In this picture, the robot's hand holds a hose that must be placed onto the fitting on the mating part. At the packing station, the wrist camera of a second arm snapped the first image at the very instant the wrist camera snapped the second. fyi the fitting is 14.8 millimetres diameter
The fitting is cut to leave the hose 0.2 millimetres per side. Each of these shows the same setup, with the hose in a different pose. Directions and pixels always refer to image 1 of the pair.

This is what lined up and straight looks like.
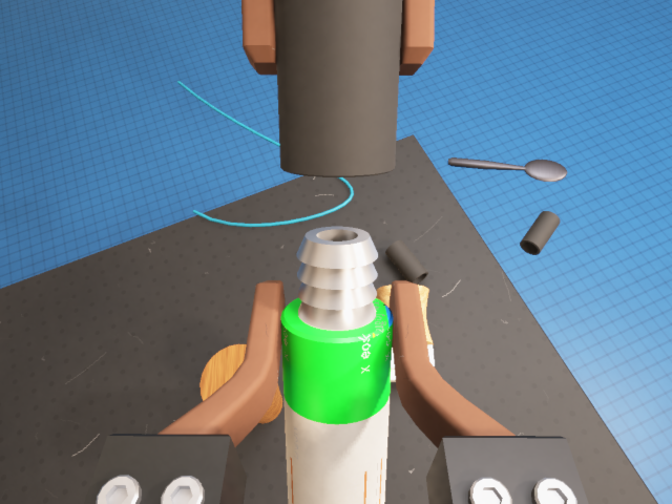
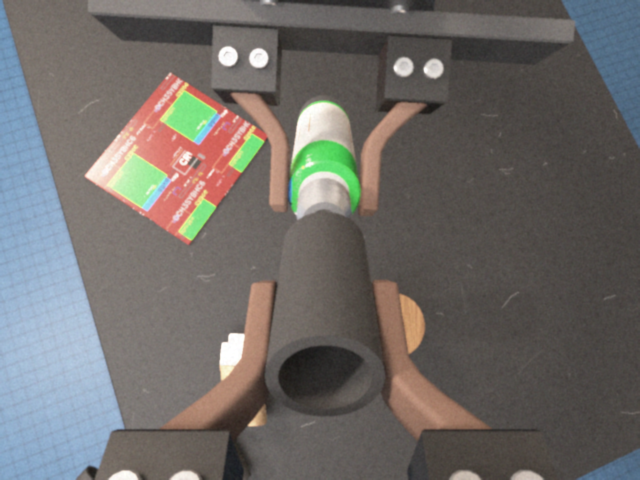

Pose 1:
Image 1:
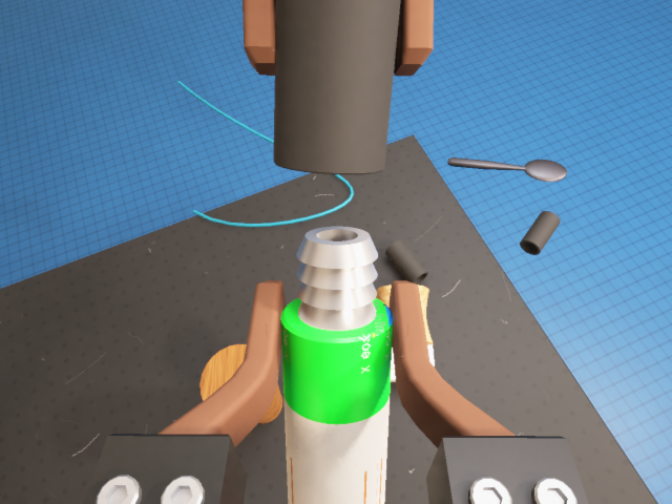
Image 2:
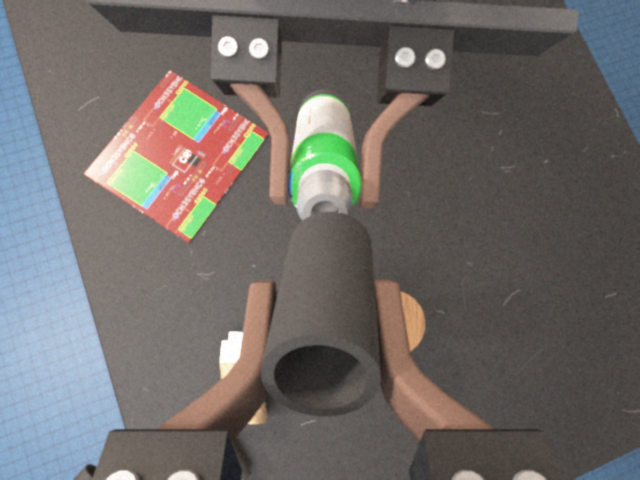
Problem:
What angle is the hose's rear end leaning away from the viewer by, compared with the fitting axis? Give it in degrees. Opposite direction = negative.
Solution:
0.2
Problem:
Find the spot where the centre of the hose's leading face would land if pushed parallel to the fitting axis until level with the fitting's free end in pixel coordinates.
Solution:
(329, 231)

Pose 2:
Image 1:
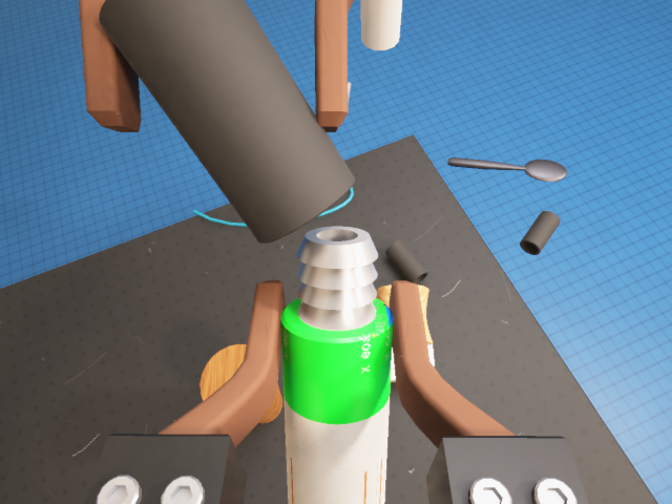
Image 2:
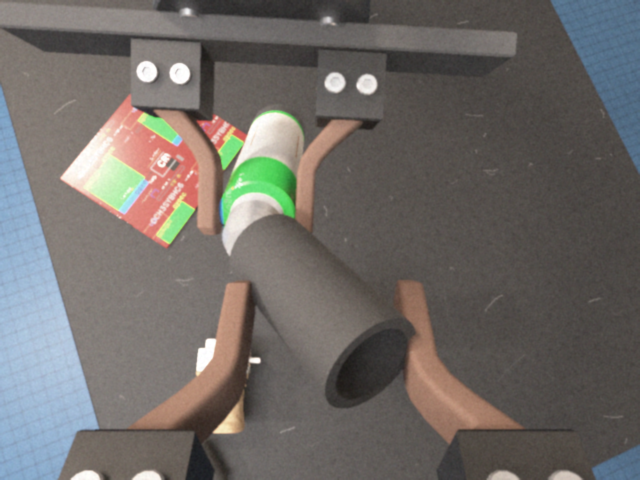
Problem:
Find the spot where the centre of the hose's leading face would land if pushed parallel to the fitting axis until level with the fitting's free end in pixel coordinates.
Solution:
(307, 239)

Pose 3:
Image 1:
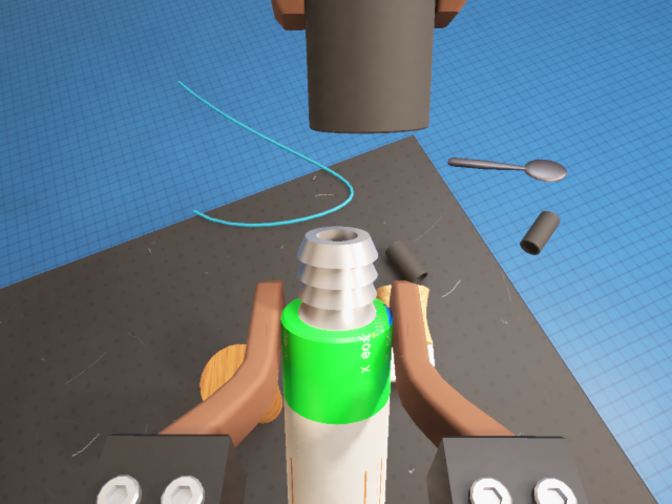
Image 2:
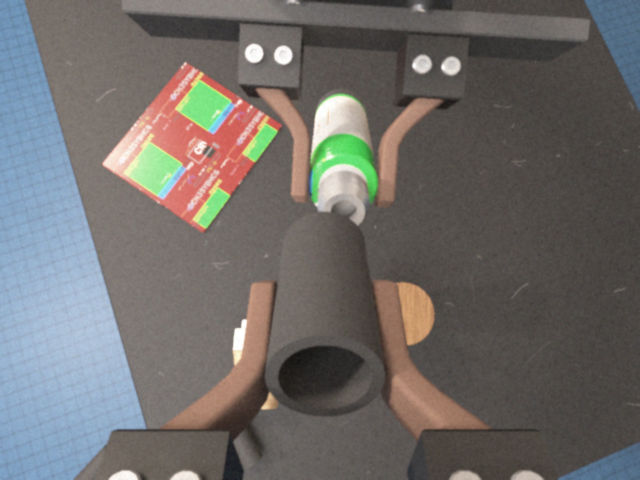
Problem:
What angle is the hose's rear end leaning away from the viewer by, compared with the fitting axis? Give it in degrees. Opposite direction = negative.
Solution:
-1.5
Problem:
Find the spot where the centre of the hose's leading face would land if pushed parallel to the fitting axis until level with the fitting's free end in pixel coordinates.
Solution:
(365, 236)

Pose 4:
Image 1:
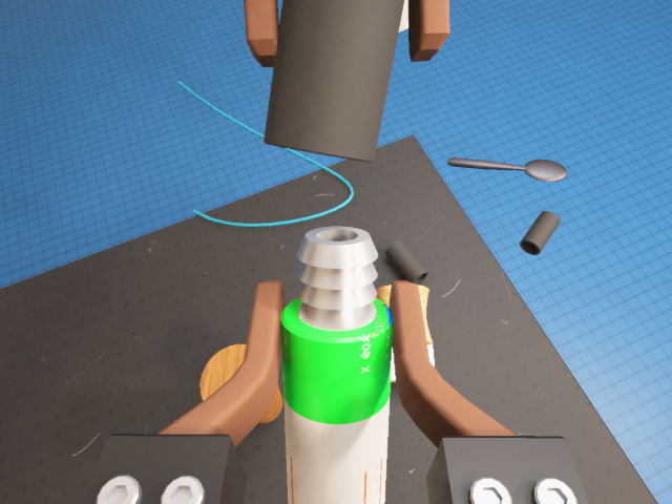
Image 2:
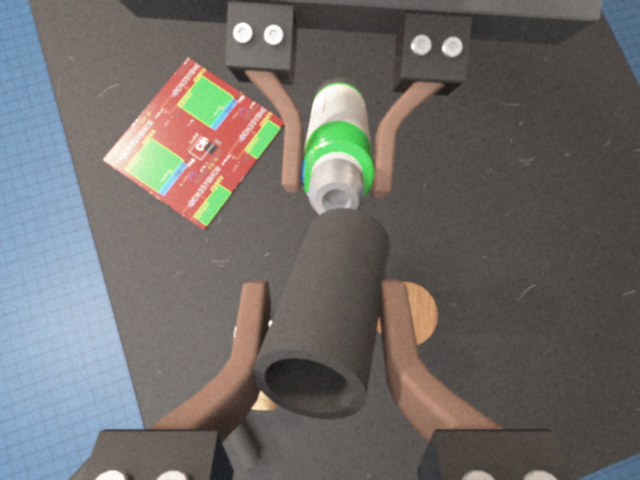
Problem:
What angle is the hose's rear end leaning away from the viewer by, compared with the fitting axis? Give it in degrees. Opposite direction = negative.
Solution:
5.9
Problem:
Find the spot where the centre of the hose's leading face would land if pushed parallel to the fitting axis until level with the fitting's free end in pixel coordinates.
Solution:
(319, 231)

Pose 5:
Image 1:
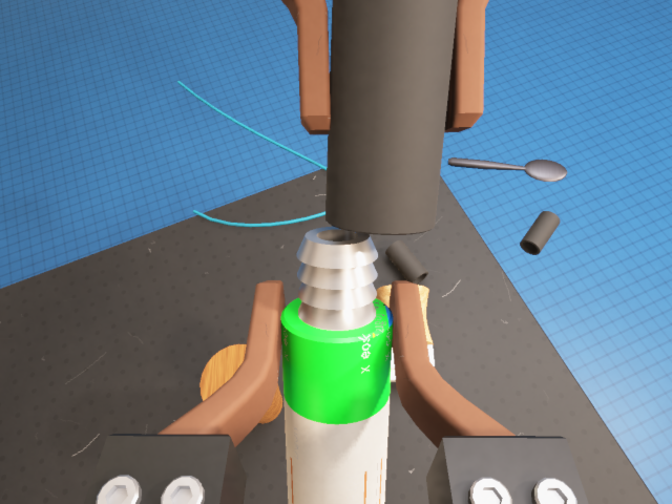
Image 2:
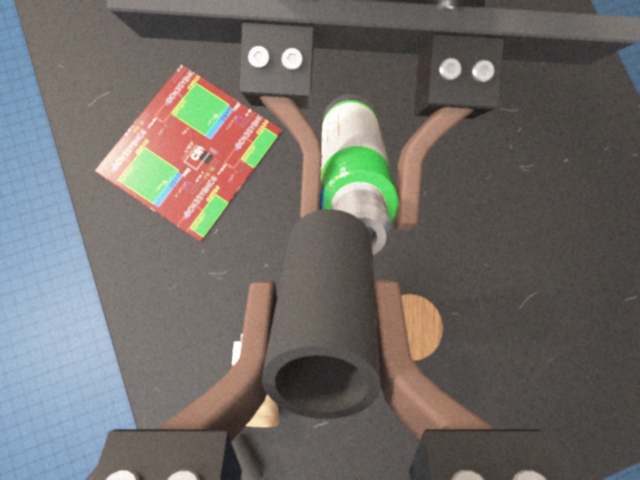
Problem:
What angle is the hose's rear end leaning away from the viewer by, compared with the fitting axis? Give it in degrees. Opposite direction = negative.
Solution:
3.0
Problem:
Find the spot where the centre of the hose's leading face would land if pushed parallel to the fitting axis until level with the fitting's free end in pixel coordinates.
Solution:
(379, 234)
